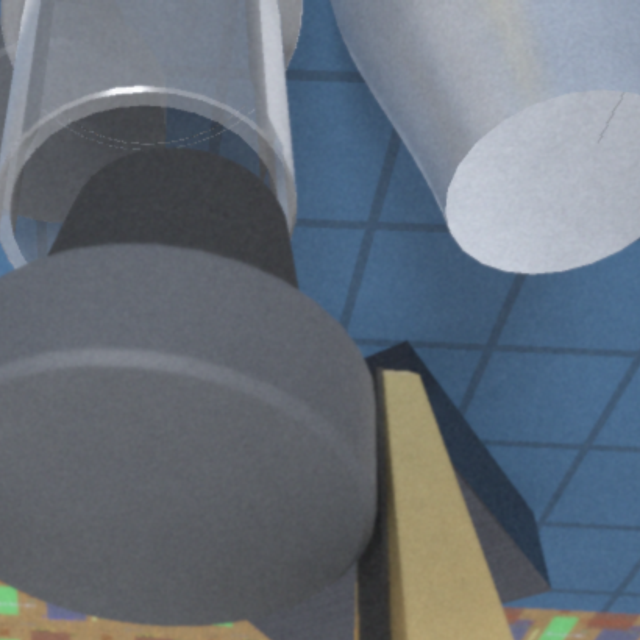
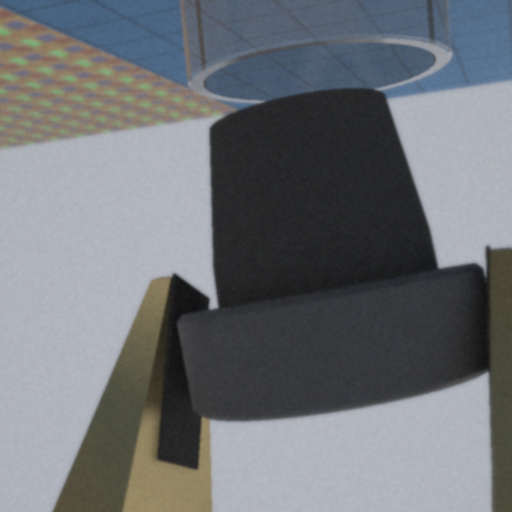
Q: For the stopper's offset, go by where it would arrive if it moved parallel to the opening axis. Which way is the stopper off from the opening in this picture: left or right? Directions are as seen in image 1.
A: right
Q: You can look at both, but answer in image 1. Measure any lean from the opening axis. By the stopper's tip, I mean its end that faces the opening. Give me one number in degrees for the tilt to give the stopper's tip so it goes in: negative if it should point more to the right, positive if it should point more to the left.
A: +5.5°
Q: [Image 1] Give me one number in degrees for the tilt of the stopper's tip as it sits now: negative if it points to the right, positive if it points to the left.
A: -5.5°
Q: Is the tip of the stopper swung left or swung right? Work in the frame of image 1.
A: It's swung right.
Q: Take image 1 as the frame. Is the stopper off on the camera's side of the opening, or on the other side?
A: the camera's side
